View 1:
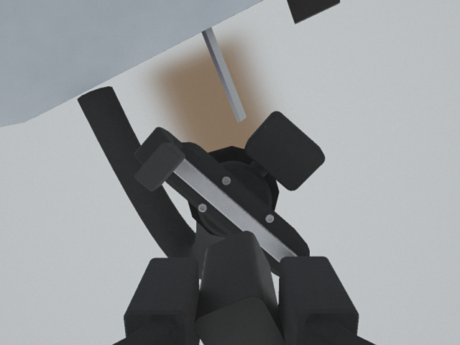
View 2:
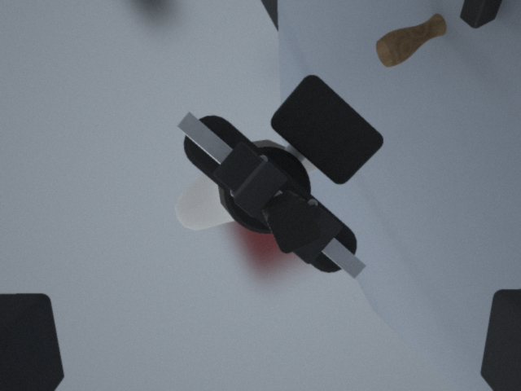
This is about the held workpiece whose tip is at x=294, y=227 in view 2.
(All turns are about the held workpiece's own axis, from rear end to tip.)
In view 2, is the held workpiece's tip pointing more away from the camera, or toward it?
toward
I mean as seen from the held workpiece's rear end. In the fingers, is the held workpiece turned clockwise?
no
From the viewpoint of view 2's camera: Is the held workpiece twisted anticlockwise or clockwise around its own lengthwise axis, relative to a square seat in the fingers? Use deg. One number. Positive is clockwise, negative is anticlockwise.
25
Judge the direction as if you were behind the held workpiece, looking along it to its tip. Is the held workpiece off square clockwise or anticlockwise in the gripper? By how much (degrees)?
anticlockwise, 25 deg
